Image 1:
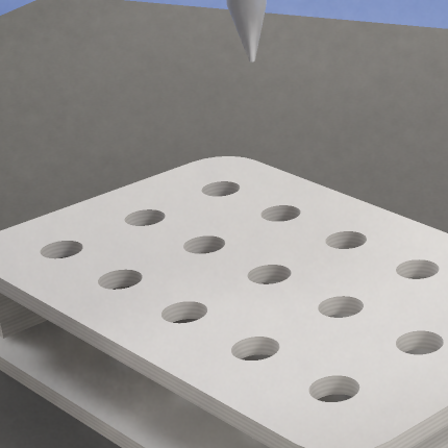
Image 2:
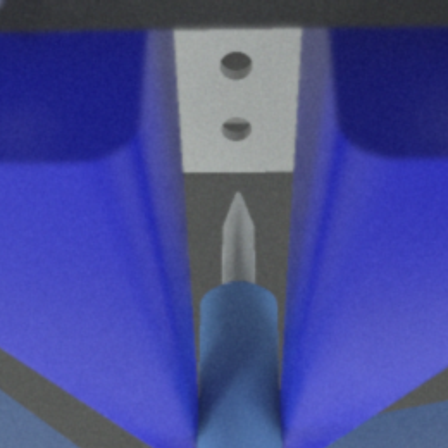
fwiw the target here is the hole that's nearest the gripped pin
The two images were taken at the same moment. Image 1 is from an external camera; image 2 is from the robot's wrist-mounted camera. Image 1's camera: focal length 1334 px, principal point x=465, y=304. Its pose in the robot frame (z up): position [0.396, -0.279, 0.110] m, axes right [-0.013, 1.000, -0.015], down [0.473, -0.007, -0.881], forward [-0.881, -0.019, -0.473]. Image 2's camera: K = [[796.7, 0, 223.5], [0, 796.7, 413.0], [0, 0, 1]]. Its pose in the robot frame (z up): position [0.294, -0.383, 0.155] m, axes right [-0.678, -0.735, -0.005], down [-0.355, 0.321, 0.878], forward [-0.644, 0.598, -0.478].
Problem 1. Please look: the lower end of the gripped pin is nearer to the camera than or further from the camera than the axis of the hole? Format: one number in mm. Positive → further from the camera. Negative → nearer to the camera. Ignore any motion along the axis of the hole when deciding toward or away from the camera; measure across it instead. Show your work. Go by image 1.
Image 1: leading end at x=252, y=61, hole at x=269, y=274
Image 2: leading end at x=238, y=193, hole at x=236, y=66
Let g be the gap along the axis, d the offset away from image 1's camera, and s the offset to the right in image 1
s ≈ 0.4 mm
In image 1 it looks 30.1 mm out along the axis: 0.9 g + 0.45 d = 30.1
In image 2 it looks 0.3 mm across the axis (right is positive): 0.79 d - 0.61 s = 0.3
Solving: g = 33.1 mm, d = 0.7 mm
=> 0.7
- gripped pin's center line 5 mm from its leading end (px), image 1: x=248, y=26
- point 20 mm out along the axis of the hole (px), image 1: x=257, y=151
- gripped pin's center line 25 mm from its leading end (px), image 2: x=238, y=306
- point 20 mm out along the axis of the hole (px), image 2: x=236, y=137
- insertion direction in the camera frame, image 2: [0.01, -0.88, 0.48]
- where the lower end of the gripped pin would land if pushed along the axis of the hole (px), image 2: x=237, y=69
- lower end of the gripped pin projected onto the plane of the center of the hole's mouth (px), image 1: x=271, y=271
